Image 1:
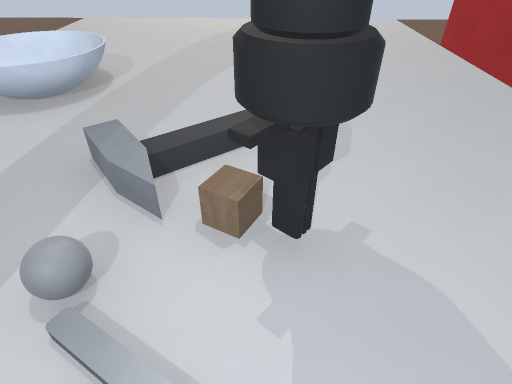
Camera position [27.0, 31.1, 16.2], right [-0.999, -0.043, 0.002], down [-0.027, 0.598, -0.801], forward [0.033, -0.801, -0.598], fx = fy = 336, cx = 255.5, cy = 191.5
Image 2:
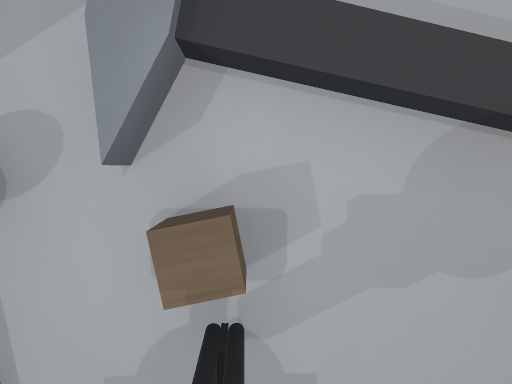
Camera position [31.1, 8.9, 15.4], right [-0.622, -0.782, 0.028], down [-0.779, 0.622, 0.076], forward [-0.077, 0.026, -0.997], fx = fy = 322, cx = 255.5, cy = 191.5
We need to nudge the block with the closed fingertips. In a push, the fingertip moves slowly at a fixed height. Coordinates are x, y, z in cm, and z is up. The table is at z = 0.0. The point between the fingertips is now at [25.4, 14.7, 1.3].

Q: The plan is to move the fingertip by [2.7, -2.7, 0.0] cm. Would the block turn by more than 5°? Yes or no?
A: Yes

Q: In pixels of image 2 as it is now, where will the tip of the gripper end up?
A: [234, 264]

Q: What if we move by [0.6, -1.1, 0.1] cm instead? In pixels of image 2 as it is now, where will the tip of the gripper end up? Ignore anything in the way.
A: [235, 323]

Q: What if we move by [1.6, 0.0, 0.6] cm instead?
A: [199, 325]

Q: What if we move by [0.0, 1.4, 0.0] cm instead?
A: [201, 364]
